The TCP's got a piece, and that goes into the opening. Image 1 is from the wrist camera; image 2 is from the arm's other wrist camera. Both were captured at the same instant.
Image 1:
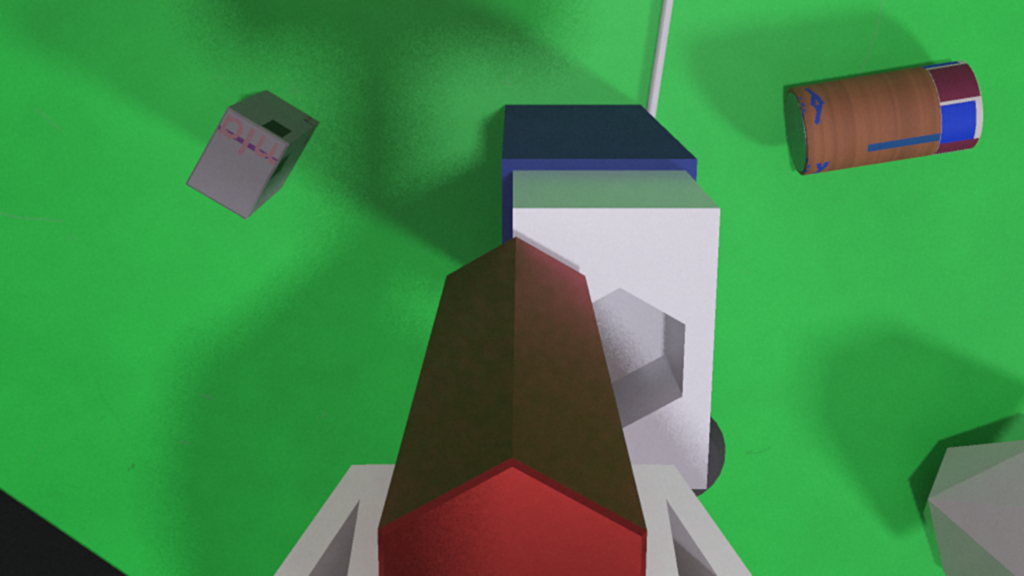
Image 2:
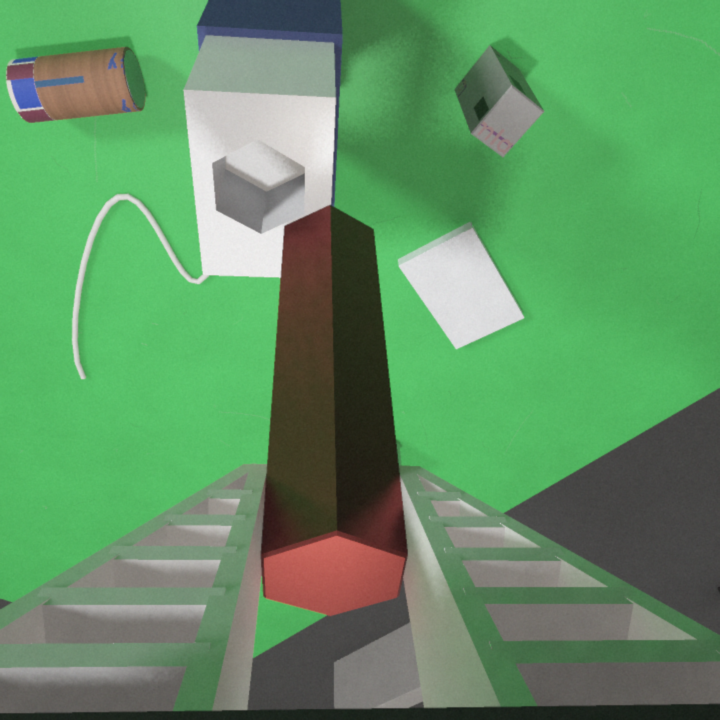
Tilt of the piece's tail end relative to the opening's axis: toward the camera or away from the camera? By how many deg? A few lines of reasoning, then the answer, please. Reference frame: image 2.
Tip at (328, 248)
50 mm back along its center line: (330, 379)
If it were straight, that would be at (329, 375)
The difference has a component of 3.3 px away from the camera
At about 3.38 px/mm, that's 3.3 / 3.38 = 1.0 mm
Its tail end leans asin(1.0 / 50) = 1° that way, so its tip points toward the camera
Answer: away, 1°
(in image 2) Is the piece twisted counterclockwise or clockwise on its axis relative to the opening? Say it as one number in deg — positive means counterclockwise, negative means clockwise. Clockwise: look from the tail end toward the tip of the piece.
0
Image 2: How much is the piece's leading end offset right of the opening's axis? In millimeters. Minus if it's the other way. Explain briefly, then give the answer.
Tip at (328, 248), opening at (259, 189)
Gap along the axis ≈ 9.1 mm
Pushed straight in, it lands at (328, 230)
Its miss has a component of 71.1 px right
Scale that way ≈ 3.69 px/mm
Offset = 71.1 / 3.69 = 19.3 mm
Answer: 19.3
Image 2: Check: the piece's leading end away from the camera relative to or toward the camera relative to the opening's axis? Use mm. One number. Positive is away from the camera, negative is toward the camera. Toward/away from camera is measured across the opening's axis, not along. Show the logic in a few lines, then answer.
Image 2: tip at (328, 248), opening at (259, 189)
Image 1: tip at (515, 313), opening at (618, 360)
Let g be the gap along the axis, d the offset away from image 2's camera, and s the offset to the right in image 2
s ≈ 19.3 mm
In image 2 it looks 11.8 mm out along the axis: 0.48 g + 0.87 d - 0.09 s = 11.8
In image 1 it looks -12.4 mm out along the axis: 0.34 g - 0.89 d - 0.31 s = -12.4
Solving: g = 8.9 mm, d = 10.6 mm
Answer: 10.6
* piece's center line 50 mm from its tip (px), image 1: (514, 416)
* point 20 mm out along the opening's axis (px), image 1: (629, 400)
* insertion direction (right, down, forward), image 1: [0.00, -0.26, 0.97]
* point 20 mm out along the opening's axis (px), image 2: (253, 229)
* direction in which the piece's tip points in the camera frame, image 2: [-0.04, -0.69, 0.73]
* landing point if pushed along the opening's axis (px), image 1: (515, 299)
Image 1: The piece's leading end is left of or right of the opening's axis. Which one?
left
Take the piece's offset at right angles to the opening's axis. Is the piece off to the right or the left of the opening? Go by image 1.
It's off to the left.
